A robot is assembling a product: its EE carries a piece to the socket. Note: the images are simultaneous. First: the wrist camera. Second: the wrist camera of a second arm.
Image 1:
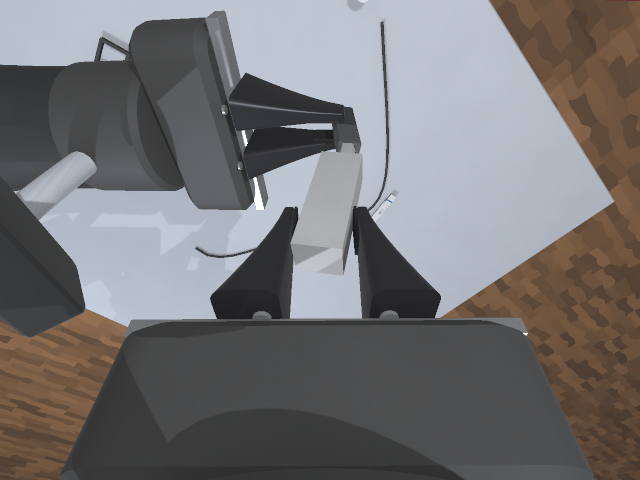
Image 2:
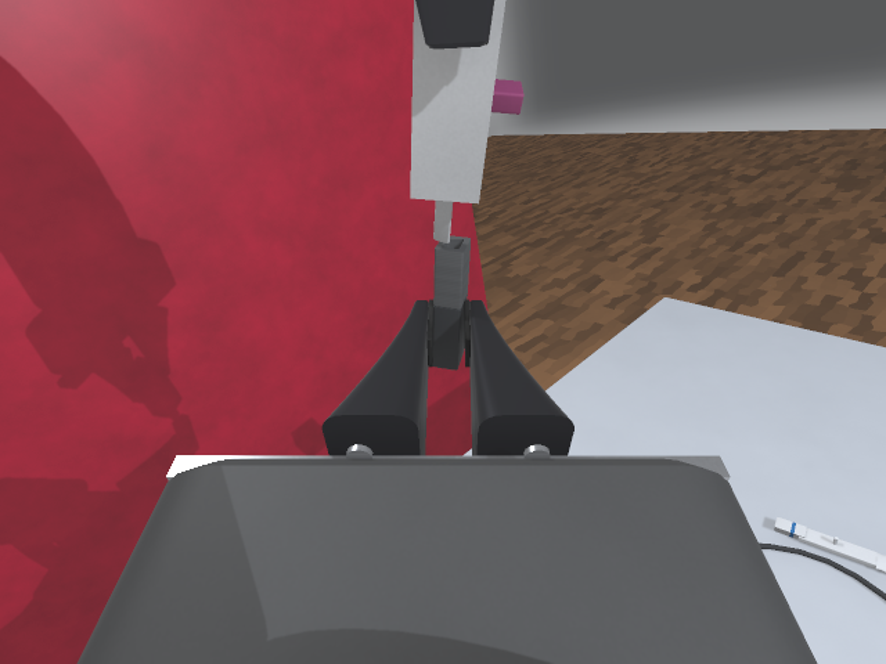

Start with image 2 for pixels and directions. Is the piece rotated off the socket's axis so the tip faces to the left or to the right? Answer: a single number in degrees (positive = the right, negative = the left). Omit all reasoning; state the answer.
-2
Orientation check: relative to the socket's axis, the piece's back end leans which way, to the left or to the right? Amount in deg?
2° right
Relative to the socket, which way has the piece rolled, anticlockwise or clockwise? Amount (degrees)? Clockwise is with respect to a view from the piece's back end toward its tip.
12° anticlockwise
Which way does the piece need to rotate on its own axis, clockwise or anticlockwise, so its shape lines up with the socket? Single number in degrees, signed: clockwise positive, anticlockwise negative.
12
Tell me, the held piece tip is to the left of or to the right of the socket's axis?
left
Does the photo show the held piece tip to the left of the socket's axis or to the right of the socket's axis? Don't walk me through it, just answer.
left
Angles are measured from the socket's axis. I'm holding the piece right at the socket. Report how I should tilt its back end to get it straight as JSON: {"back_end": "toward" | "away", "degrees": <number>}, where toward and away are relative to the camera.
{"back_end": "away", "degrees": 15}
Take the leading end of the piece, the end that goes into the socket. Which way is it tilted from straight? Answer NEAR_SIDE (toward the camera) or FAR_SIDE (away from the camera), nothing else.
FAR_SIDE
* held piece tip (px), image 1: x=347, y=146
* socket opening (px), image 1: x=348, y=149
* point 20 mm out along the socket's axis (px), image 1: x=353, y=172
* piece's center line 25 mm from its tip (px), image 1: x=339, y=178
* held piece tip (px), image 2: x=441, y=234
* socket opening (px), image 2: x=453, y=243
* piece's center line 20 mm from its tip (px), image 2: x=446, y=167
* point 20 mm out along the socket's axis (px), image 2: x=456, y=170
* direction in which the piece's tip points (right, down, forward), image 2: [-0.08, 0.69, 0.72]
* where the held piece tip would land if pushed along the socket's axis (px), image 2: x=441, y=243
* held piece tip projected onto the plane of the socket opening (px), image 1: x=347, y=143
